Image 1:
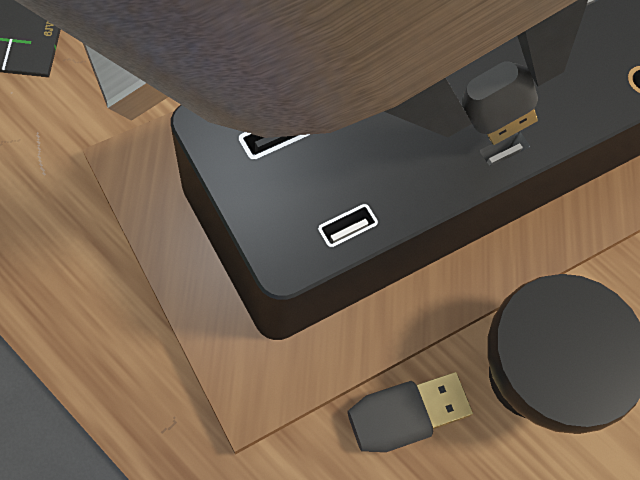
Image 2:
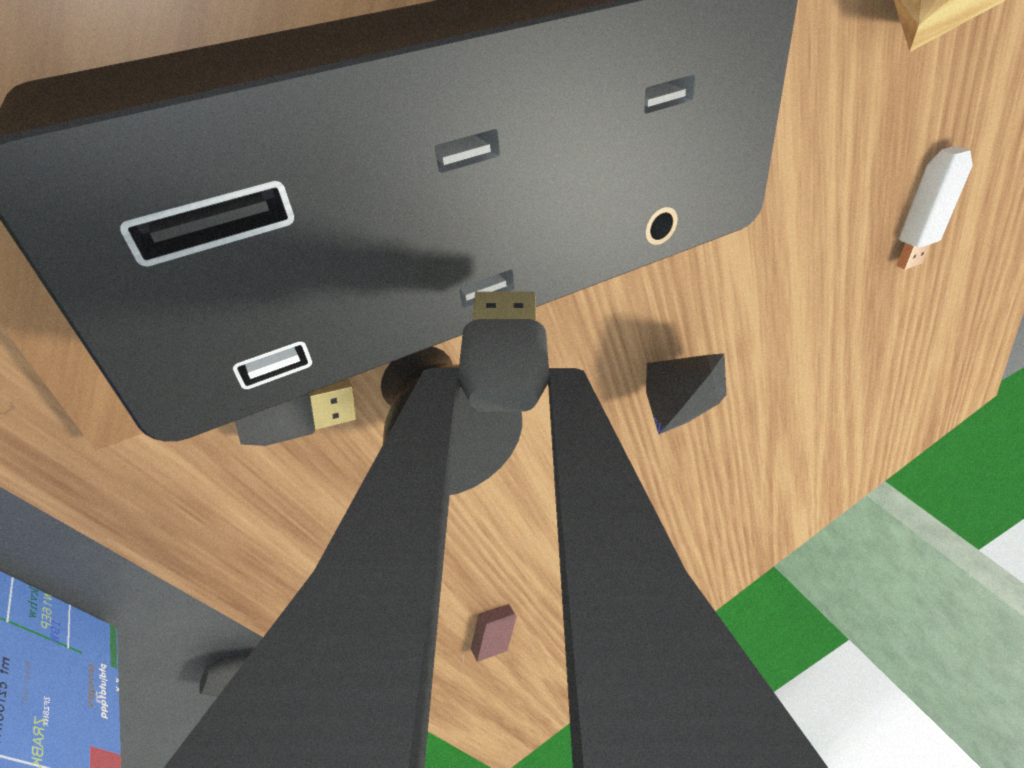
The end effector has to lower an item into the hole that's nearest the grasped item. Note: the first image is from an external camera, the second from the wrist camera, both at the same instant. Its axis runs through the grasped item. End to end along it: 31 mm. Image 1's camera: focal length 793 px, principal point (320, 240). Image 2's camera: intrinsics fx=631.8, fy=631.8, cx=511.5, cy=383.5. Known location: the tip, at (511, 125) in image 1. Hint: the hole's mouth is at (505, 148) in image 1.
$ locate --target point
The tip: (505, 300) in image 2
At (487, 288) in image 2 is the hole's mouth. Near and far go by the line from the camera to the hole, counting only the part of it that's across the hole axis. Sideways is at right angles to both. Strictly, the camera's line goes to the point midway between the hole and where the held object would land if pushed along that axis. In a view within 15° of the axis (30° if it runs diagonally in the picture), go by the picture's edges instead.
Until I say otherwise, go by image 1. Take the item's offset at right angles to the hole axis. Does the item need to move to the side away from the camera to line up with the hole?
No

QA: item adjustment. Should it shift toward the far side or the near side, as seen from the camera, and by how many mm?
Near side, 0.7 mm
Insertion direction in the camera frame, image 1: [-0.08, 0.38, 0.92]
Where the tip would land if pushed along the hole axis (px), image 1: (500, 143)
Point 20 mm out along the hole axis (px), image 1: (530, 106)
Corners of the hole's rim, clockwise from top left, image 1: (478, 150), (519, 130), (530, 146), (490, 166)
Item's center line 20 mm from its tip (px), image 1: (500, 98)
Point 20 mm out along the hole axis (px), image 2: (533, 333)

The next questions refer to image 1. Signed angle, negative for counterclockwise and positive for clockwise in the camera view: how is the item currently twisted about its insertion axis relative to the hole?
6°

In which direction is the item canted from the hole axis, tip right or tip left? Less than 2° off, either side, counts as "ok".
Right
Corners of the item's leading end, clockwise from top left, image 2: (474, 290), (535, 290), (534, 309), (475, 309)
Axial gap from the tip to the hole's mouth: 8.8 mm
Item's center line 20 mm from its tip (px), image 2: (504, 358)
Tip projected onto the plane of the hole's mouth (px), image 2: (486, 281)

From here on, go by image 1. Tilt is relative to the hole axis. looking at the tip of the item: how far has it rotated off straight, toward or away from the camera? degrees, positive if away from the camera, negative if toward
+24°

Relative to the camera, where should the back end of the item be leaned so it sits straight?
Away from the camera
